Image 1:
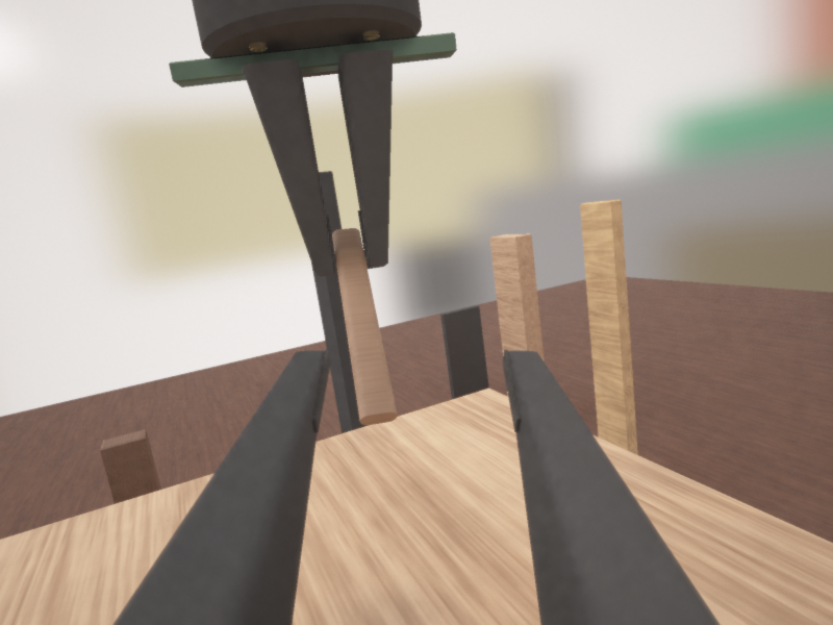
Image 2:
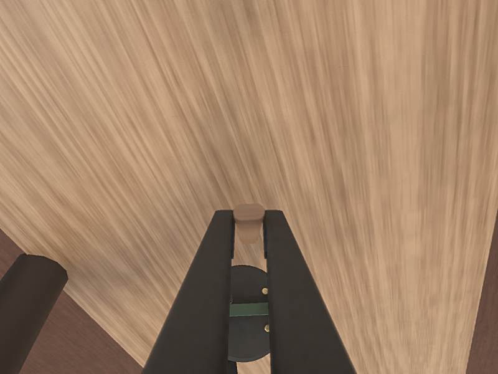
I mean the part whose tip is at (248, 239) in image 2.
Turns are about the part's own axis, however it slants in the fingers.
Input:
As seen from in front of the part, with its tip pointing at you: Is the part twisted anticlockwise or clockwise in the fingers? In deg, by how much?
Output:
clockwise, 3°
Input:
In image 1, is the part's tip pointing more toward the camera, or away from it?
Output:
toward
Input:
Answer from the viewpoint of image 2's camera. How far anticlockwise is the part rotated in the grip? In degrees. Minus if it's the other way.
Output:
3
